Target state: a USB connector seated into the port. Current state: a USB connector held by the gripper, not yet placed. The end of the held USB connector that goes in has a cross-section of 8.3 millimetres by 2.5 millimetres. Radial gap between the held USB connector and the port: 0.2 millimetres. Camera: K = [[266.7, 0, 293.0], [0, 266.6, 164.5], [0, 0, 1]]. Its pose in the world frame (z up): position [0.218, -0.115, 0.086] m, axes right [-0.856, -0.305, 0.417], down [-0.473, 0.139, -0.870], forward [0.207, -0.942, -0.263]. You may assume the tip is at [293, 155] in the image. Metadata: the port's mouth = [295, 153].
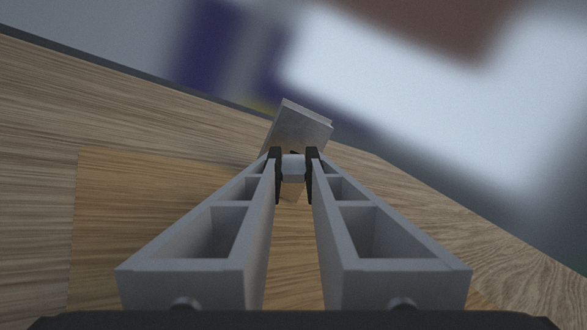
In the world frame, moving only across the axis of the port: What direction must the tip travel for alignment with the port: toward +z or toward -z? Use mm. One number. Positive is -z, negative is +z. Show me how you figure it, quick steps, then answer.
Move to the right ≈ 1.4 mm, along [-0.86, -0.31, 0.42]
Move toward the bottom of the picture ≈ 4.6 mm, along [-0.39, -0.14, -0.91]
z: 1.4 × 0.42 + 4.6 × -0.91 = -3.6 mm
=> 3.6
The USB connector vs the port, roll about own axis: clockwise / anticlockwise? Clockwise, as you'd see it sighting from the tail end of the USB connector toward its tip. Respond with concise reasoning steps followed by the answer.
Across its tip, its midline runs from [287, 155] to [299, 155]
Matched to the port, that would run from [287, 153] to [298, 158]
So it's rolled about 25° anticlockwise
=> anticlockwise
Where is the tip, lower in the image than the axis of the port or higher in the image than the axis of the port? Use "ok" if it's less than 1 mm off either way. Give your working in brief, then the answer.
Tip at [293, 155], port at [295, 153]
Gap along the axis ≈ 24.0 mm
Pushed straight in, it lands at [293, 147]
Its miss has a component of 5.8 px toward the top of the picture
Scale that way ≈ 1.26 px/mm
Offset = 5.8 / 1.26 = 4.6 mm
=> higher
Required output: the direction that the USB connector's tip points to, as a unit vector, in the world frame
[0.34, -0.94, 0.00]
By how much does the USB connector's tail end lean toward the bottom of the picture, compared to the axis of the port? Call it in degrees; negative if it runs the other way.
0
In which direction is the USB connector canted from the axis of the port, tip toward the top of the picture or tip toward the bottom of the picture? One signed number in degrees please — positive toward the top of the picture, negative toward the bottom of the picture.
0
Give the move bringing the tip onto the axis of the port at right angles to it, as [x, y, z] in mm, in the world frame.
[-3.0, -1.1, -3.6]
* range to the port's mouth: 20.6 cm
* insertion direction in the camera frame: [0.00, -0.29, 0.96]
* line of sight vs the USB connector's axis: 15°
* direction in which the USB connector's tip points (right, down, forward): [0.00, -0.29, 0.96]
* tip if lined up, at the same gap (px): [295, 162]
